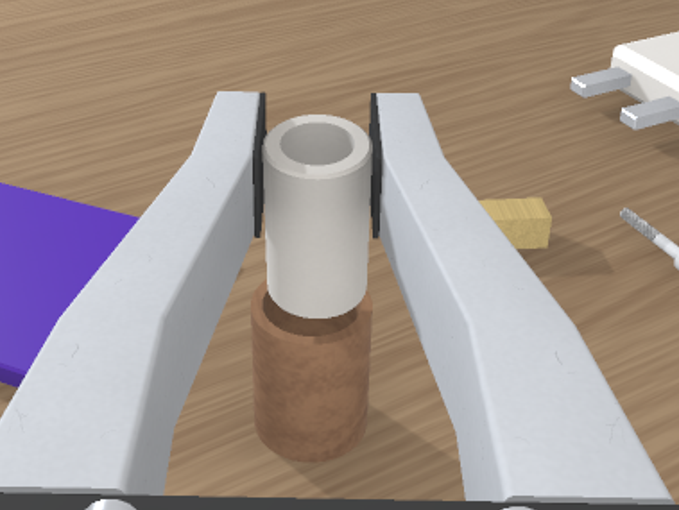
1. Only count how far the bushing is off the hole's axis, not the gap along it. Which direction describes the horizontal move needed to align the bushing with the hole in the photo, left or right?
Left
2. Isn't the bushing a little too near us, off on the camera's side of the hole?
Yes
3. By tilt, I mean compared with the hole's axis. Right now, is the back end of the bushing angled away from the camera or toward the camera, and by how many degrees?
Toward the camera, 5 degrees
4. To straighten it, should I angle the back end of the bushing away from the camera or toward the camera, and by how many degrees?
Away from the camera, 5 degrees
